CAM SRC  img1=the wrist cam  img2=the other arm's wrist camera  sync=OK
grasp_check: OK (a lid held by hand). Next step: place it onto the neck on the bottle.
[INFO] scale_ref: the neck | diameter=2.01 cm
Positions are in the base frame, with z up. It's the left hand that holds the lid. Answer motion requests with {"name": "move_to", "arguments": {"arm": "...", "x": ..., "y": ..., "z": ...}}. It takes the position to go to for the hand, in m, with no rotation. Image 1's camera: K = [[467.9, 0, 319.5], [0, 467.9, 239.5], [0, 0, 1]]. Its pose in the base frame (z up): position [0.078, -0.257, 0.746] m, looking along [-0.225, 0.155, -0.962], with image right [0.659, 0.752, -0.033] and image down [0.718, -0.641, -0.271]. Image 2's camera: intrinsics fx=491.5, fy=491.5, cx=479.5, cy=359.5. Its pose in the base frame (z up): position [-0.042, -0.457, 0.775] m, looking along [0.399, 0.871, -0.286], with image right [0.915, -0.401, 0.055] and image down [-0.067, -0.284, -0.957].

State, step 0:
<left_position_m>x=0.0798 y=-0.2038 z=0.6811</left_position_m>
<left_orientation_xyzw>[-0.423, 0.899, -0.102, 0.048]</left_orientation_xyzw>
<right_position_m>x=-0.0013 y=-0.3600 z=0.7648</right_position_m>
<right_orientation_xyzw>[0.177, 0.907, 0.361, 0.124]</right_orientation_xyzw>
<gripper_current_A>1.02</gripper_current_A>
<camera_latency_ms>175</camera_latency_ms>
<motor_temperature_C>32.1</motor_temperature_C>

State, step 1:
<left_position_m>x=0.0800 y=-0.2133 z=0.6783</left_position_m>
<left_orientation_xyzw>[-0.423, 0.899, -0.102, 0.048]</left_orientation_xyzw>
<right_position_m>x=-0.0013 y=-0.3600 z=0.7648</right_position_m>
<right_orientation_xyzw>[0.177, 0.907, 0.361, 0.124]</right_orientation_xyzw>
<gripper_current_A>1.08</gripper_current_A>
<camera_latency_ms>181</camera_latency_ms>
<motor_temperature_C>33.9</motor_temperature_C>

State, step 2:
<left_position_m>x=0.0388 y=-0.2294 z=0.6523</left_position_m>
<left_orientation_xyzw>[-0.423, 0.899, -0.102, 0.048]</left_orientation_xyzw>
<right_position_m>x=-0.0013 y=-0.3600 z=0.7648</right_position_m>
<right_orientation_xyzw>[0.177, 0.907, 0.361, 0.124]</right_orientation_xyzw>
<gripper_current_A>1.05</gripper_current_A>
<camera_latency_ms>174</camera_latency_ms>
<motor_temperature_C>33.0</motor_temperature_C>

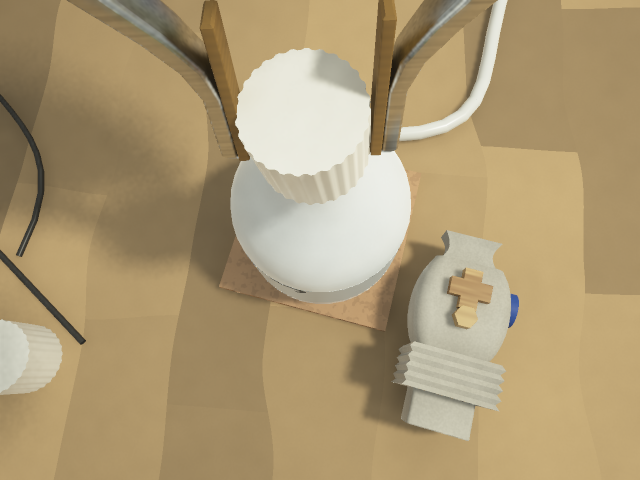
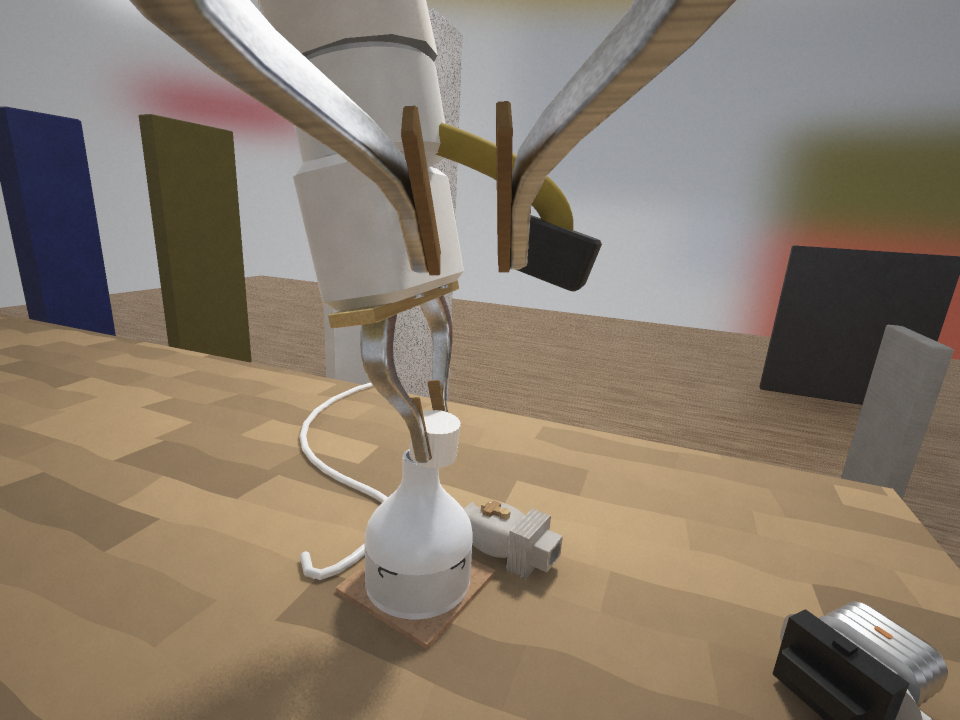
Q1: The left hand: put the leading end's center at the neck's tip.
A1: {"name": "move_to", "arguments": {"arm": "left", "x": 0.0335, "y": -0.2249, "z": 0.6507}}
